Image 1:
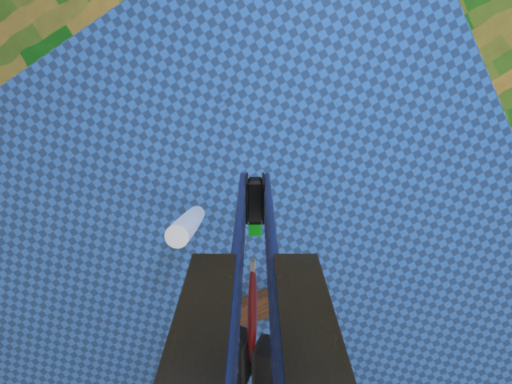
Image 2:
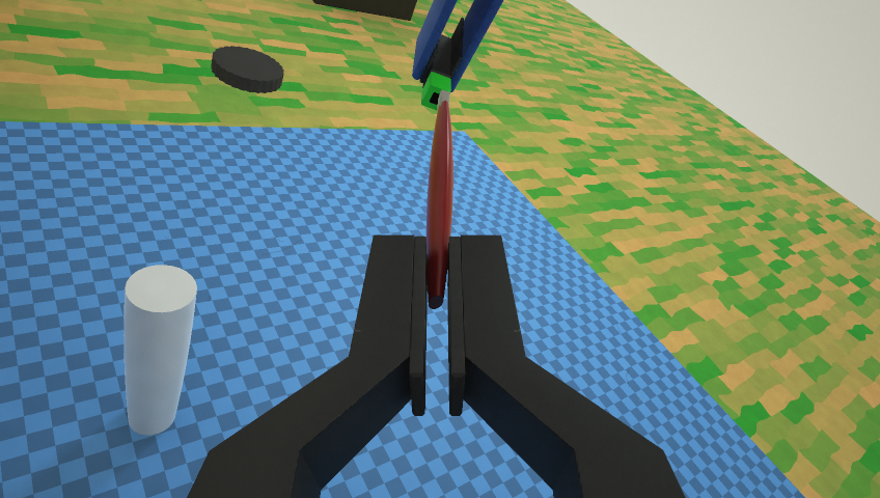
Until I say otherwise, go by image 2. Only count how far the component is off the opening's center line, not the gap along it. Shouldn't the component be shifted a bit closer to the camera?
No
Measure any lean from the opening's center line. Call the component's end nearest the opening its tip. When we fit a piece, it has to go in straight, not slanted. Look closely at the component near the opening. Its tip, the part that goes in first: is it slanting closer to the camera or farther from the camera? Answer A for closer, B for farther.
B
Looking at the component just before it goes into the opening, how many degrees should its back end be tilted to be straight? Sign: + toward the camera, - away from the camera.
-3°
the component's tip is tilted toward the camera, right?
no
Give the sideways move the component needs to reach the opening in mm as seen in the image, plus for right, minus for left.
-2.4 mm
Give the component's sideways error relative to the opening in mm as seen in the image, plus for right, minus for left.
+2.4 mm
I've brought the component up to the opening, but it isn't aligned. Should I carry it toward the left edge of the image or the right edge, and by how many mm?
The left edge, 2.4 mm
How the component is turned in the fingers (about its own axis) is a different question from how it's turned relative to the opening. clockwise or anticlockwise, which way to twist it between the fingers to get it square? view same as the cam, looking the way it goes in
anticlockwise
